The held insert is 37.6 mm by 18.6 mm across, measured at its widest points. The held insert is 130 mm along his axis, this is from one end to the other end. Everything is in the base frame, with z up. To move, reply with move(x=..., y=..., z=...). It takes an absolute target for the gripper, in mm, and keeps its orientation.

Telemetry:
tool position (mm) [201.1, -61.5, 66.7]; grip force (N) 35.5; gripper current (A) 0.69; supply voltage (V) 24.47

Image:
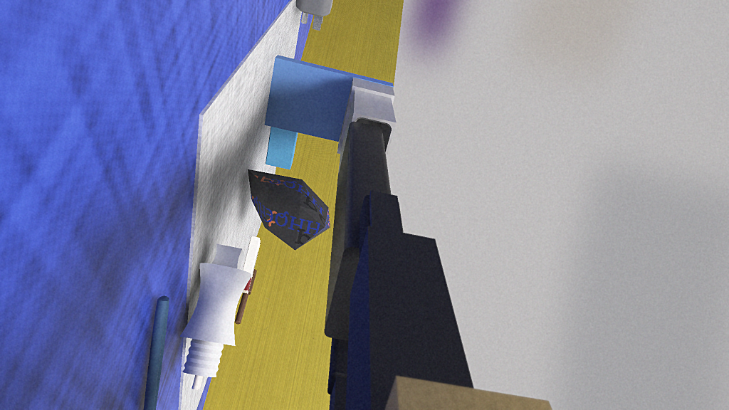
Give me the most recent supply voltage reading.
24.47 V
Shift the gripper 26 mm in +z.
move(x=201.1, y=-61.5, z=92.7)
